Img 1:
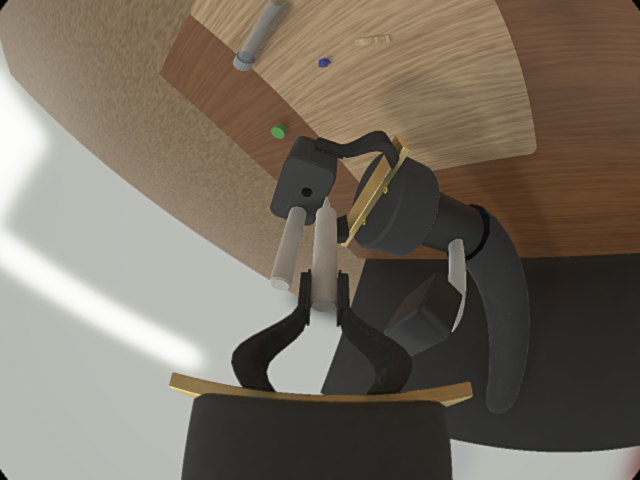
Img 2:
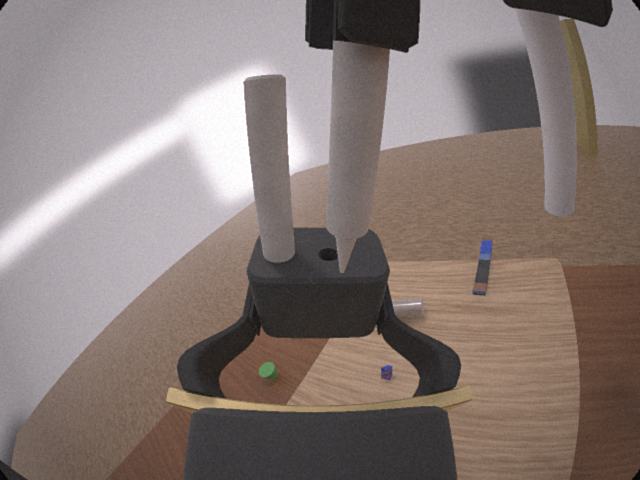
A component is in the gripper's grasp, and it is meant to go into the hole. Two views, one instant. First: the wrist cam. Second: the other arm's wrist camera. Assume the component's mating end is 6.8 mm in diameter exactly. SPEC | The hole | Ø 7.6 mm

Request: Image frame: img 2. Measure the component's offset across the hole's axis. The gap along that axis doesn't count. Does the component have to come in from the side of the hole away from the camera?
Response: No
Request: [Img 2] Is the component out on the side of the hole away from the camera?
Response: No
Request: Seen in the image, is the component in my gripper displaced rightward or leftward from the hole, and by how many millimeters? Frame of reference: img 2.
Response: Rightward, 4.8 mm
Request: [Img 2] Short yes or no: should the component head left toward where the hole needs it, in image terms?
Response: Yes
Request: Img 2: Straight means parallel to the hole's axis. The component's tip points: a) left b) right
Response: a
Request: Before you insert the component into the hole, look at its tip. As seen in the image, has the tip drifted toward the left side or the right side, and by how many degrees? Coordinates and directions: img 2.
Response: The left side, 2 degrees
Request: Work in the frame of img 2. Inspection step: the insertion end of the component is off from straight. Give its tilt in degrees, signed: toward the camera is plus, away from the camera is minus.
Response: -3°
